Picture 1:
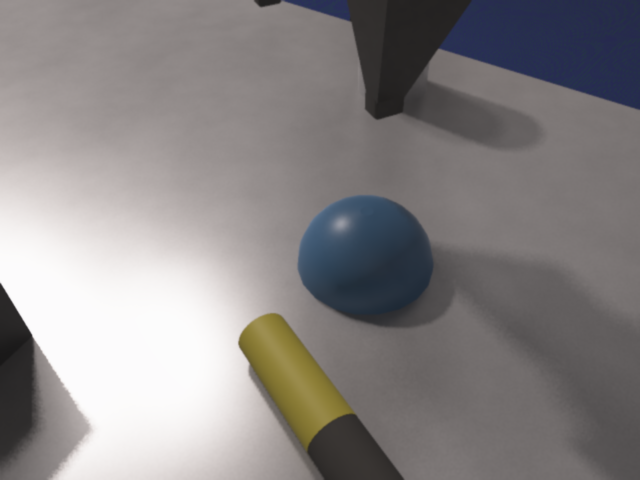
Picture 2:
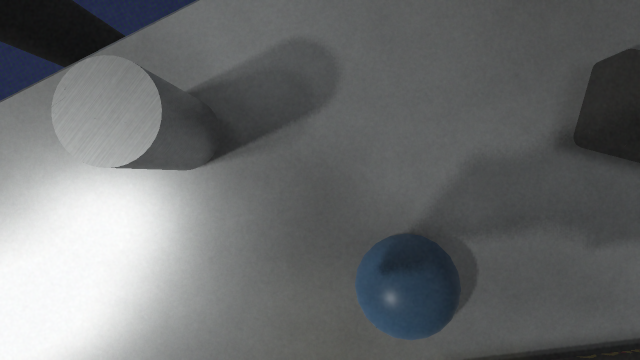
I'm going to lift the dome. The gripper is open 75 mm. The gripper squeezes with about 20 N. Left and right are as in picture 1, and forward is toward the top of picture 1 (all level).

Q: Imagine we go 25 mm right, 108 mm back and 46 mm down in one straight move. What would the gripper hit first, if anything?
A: Nothing
